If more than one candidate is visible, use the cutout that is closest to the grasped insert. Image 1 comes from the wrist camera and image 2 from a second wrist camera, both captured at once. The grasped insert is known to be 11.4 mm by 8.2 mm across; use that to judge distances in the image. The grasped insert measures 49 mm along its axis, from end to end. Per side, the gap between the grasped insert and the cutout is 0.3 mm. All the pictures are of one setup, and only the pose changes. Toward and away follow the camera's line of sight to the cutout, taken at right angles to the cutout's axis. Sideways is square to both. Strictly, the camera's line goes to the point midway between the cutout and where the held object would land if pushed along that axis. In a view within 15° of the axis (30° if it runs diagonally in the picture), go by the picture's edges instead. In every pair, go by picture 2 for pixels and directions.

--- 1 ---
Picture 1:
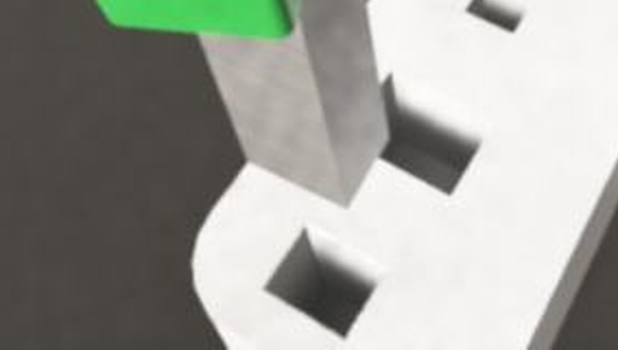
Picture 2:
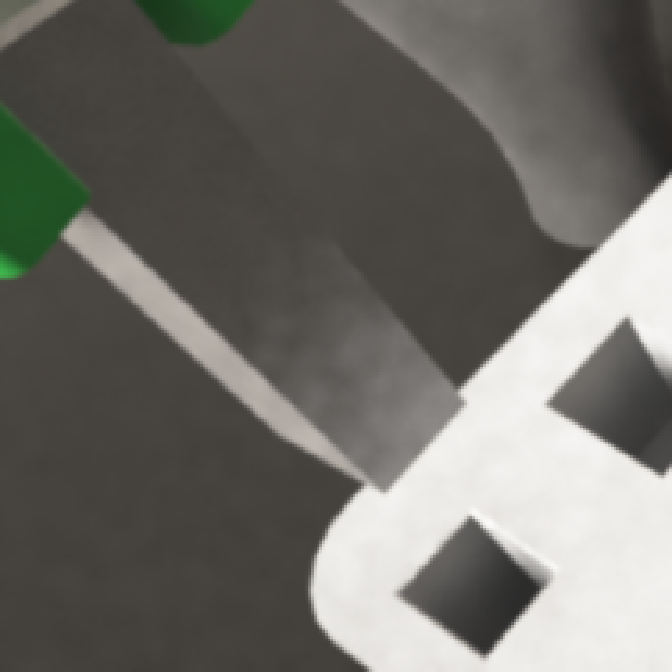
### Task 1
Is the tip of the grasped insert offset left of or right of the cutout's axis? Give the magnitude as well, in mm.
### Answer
Right, 3.0 mm

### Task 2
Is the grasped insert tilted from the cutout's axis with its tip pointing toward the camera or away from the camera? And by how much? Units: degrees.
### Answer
0 deg

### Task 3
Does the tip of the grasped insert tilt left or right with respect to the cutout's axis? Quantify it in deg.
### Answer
0 deg
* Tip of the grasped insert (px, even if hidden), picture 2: (377, 422)

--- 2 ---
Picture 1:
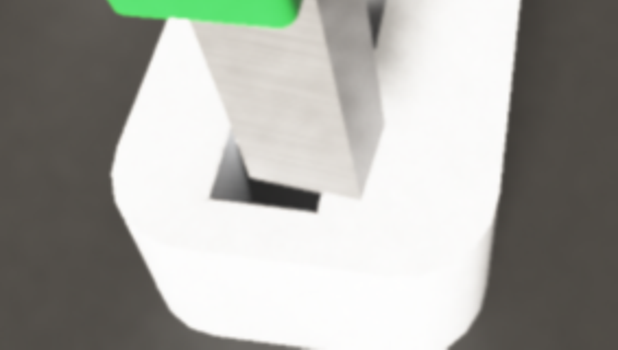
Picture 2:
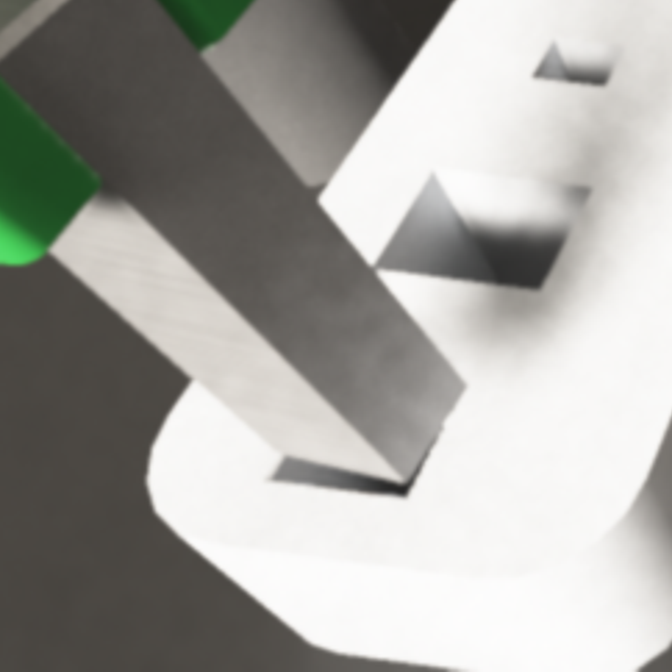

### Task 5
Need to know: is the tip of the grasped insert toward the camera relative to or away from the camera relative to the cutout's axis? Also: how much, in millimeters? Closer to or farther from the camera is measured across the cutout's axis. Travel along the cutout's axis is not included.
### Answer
Toward, 6.9 mm

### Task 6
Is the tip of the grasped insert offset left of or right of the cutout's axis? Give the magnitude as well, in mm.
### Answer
Right, 1.4 mm

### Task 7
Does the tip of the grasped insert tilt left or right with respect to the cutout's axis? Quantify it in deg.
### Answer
Right, 2 deg
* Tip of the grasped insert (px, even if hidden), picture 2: (377, 422)
